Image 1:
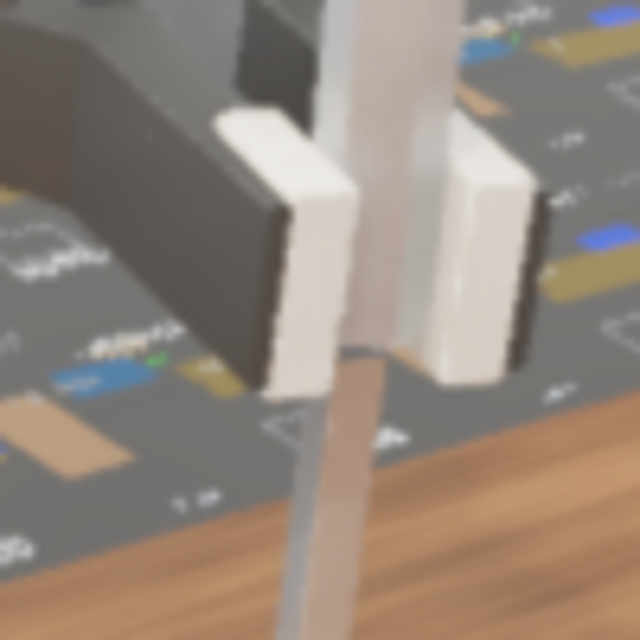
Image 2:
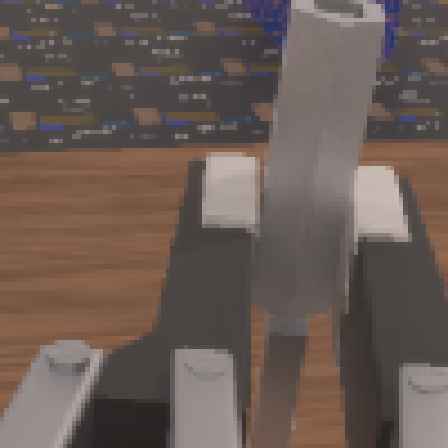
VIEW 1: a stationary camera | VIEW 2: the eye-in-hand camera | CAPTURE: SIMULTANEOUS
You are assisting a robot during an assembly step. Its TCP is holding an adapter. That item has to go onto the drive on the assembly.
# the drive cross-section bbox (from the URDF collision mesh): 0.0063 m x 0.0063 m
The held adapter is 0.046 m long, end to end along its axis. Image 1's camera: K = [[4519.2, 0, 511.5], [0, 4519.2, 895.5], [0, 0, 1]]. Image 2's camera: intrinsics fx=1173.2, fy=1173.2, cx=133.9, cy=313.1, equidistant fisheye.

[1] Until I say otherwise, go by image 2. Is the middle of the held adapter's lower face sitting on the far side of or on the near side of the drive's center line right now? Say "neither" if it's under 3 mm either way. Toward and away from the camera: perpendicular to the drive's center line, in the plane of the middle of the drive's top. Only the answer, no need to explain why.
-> neither

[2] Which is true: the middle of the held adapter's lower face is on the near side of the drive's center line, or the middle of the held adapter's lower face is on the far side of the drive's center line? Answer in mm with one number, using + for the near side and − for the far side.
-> -1.8

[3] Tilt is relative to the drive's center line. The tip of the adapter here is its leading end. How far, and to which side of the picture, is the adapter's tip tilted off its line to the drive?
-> 2° to the left

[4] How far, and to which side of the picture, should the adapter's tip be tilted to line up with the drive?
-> 2° to the right
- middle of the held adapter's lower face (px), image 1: (365, 321)
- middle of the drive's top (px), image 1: (349, 346)
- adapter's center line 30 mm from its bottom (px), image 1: (389, 61)
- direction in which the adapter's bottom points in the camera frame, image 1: [-0.10, 0.83, 0.55]
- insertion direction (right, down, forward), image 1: [-0.13, 0.84, 0.53]
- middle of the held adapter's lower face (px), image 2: (286, 295)
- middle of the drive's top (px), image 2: (287, 323)
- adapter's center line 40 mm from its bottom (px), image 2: (331, 49)
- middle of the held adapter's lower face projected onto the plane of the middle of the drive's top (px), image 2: (283, 316)
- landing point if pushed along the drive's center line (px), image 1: (361, 353)

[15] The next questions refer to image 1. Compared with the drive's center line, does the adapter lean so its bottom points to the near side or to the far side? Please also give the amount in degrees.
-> far side, 1°

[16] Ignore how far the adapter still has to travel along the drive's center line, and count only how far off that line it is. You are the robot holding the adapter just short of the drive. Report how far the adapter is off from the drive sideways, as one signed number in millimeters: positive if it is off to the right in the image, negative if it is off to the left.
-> +1.4 mm

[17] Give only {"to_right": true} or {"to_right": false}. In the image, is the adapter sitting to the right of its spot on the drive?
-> {"to_right": true}
